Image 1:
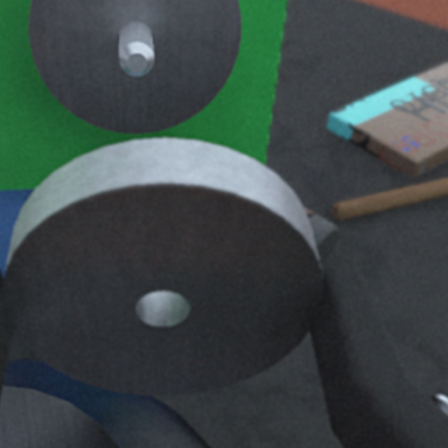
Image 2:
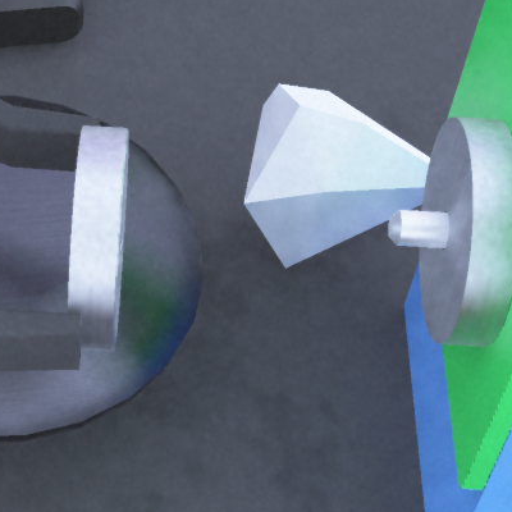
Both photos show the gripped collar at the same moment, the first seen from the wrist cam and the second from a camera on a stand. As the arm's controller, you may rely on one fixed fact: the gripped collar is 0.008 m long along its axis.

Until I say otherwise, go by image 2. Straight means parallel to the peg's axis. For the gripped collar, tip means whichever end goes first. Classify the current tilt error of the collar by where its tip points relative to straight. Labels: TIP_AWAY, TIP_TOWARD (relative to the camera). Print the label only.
TIP_TOWARD
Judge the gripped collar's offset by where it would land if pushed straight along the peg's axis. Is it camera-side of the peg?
No.
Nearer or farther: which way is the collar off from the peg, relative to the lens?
Farther
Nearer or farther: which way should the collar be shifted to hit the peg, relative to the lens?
Nearer
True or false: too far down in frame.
True
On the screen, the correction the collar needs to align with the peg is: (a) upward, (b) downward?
(a) upward
